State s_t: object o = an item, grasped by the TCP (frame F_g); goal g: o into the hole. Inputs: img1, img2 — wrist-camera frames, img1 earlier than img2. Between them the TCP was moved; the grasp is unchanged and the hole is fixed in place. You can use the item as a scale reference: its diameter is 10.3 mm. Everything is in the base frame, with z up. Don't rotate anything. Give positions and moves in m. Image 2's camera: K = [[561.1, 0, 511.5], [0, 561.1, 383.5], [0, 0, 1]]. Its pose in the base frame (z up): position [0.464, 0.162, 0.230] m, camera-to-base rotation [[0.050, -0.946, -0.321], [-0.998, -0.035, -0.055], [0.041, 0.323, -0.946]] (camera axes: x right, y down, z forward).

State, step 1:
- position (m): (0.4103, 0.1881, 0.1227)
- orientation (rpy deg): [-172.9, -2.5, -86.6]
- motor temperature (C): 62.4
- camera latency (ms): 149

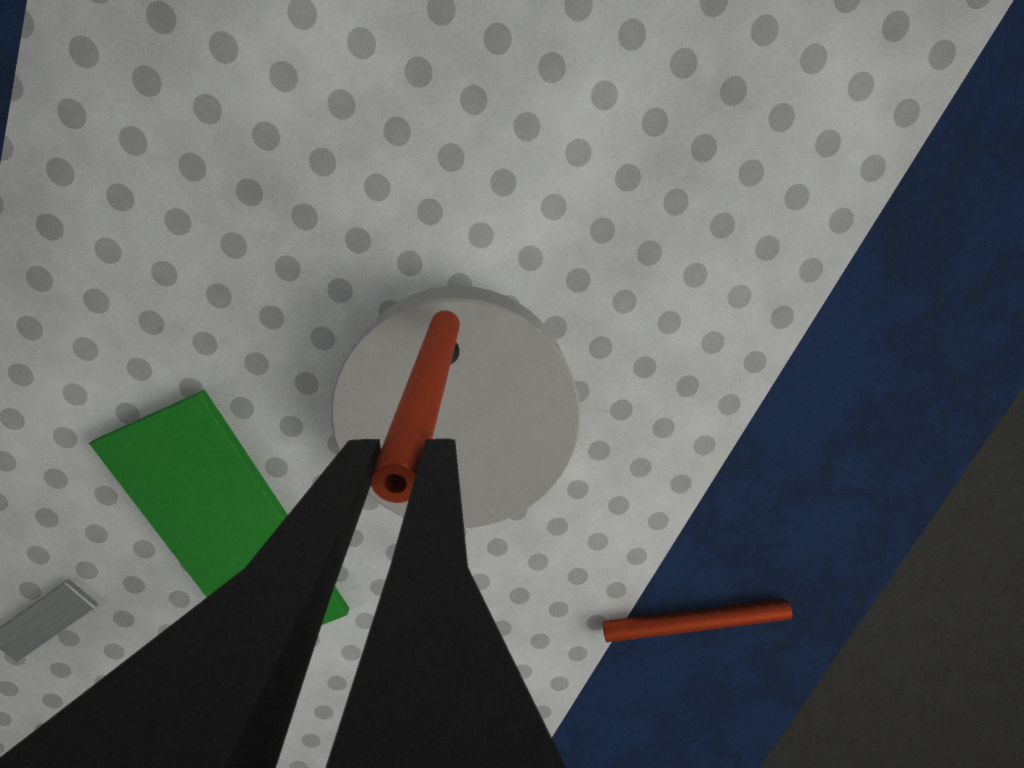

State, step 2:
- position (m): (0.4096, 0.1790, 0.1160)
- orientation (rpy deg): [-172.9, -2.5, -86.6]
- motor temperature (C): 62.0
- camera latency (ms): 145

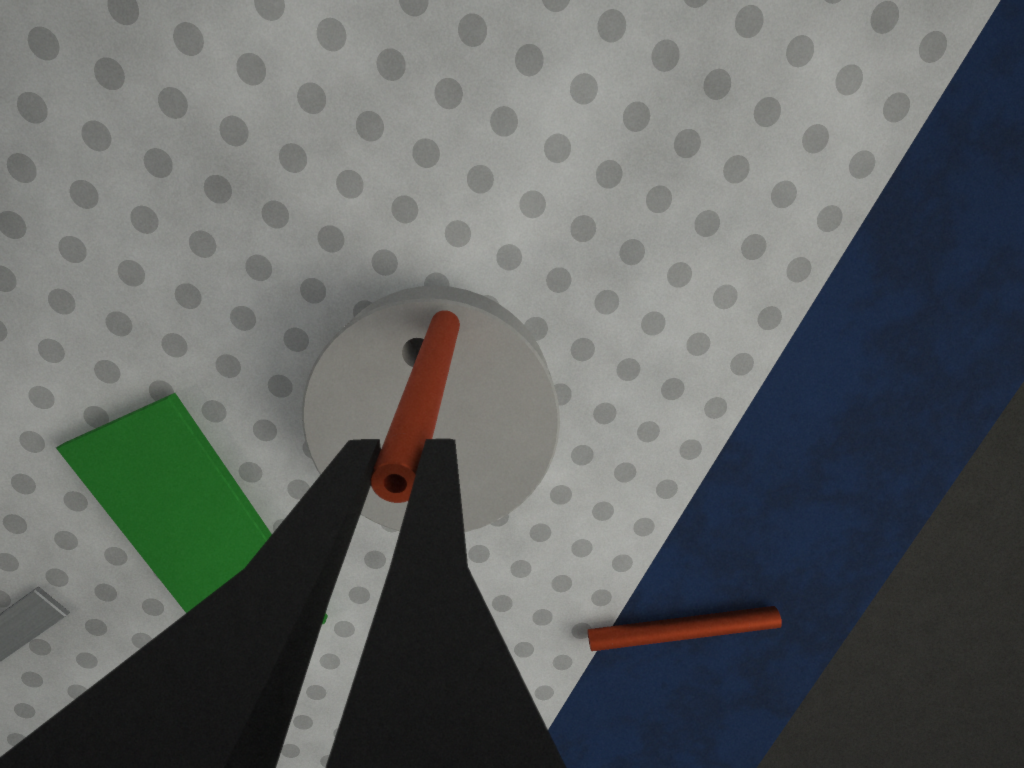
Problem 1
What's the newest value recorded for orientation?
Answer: [-172.9, -2.5, -86.6]
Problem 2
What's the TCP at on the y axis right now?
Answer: 0.1790
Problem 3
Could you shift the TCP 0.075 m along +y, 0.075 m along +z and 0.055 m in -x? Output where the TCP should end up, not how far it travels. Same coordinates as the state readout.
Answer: (0.3546, 0.2540, 0.1910)
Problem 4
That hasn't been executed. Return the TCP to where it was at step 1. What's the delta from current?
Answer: (0.0007, 0.0091, 0.0067)
